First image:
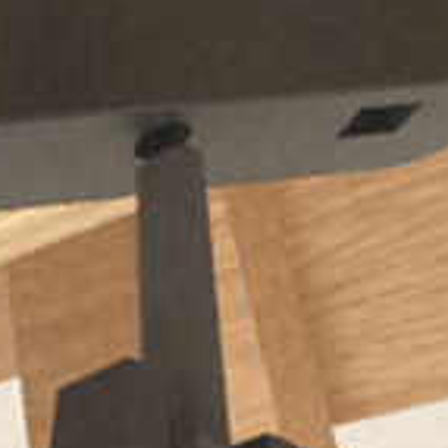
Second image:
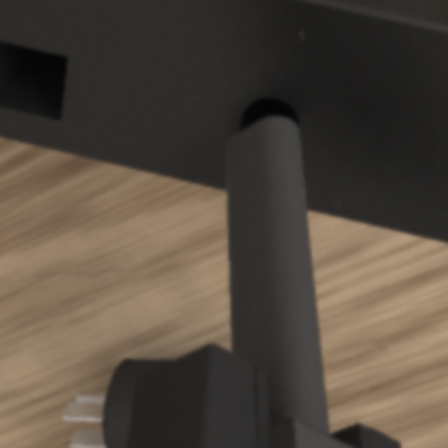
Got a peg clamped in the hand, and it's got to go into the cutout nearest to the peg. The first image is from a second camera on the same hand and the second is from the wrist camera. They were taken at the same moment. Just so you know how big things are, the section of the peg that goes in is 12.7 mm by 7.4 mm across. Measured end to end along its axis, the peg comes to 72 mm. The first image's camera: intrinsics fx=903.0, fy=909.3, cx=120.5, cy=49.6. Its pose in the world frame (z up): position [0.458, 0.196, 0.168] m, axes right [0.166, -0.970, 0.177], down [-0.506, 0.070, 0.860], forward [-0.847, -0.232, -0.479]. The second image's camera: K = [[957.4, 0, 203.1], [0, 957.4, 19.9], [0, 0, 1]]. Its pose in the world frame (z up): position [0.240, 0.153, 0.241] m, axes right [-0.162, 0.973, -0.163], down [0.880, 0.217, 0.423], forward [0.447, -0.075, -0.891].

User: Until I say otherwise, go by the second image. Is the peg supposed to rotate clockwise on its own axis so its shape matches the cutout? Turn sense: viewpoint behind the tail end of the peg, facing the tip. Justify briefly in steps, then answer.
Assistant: Across its tip, its midline runs from (234, 151) to (288, 120)
Matched to the cutout, that would run from (255, 158) to (267, 113)
So it's rolled about 39° clockwise
Answer: No
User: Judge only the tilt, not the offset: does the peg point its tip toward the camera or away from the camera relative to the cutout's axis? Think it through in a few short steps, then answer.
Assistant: Tip at (261, 136)
30 mm back along its center line: (272, 309)
If it were straight, that would be at (235, 260)
The difference has a component of 49.5 px away from the camera
At about 5.92 px/mm, that's 49.5 / 5.92 = 8.4 mm
Its tail end leans asin(8.4 / 30) = 16° that way, so its tip points toward the camera
Answer: Toward
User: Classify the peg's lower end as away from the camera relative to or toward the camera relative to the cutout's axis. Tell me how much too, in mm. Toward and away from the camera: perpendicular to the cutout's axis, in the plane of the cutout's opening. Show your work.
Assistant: The second image: tip at (261, 136), cutout at (267, 136)
The first image: tip at (169, 163), cutout at (162, 142)
Let g be the gap along the axis, d the offset away from the second image's camera, and s the offset to the right in the second image
s ≈ -0.9 mm
In the second image it looks 0.2 mm out along the axis: 0.54 g + 0.84 d = 0.2
In the first image it looks 3.7 mm out along the axis: 0.92 g - 0.37 d - 0.1 s = 3.7
Solving: g = 3.2 mm, d = -1.8 mm
Answer: Toward, 1.8 mm
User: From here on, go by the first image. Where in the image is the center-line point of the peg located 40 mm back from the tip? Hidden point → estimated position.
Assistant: (182, 395)
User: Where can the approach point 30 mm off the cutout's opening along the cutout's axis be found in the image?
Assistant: (201, 324)
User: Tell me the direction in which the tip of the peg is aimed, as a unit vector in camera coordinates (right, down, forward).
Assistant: [-0.01, -0.68, 0.73]
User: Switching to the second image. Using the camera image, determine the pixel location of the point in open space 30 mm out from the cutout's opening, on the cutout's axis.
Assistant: (243, 256)
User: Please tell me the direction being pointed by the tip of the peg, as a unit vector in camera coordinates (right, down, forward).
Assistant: [-0.01, -0.68, 0.73]
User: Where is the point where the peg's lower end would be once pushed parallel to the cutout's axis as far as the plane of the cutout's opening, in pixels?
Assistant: (263, 125)
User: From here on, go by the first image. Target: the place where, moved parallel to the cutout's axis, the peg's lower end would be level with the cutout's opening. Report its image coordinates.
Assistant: (165, 146)
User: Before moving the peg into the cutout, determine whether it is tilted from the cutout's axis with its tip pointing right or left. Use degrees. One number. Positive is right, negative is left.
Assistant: 7
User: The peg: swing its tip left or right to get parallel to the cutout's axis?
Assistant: Left
